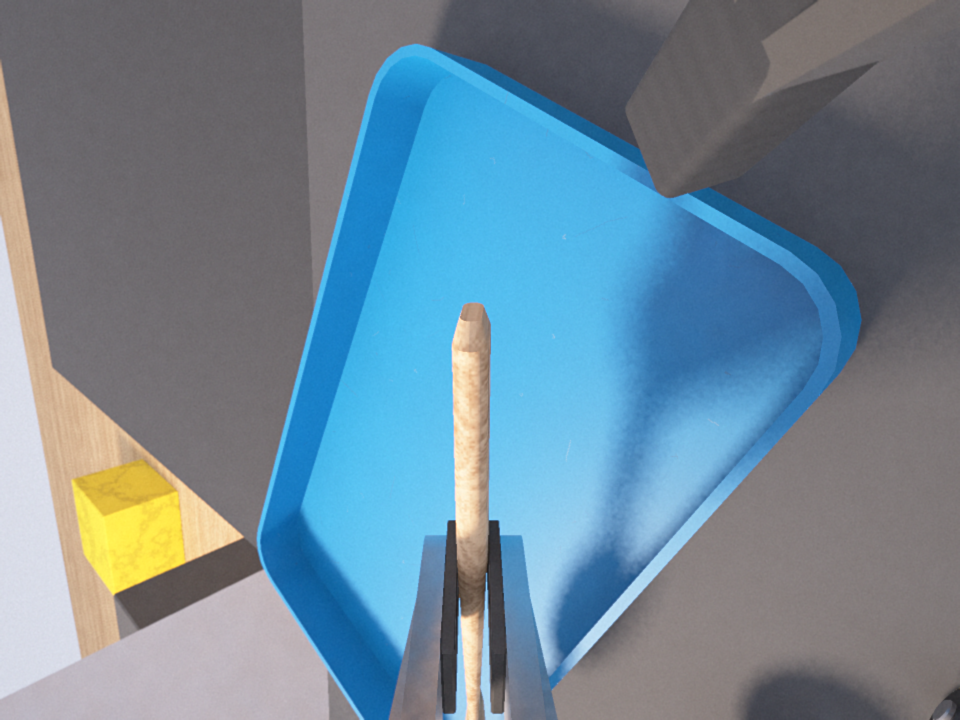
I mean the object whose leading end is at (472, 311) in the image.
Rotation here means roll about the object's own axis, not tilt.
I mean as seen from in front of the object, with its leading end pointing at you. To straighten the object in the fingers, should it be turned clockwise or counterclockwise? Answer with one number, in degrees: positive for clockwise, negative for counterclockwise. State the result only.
-5

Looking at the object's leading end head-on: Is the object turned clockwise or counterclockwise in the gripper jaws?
Clockwise

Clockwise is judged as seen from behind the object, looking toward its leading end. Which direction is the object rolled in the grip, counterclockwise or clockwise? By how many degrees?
Counterclockwise, 5°

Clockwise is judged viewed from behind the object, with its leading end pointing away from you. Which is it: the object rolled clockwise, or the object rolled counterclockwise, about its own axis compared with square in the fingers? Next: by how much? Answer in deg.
Counterclockwise, 5°
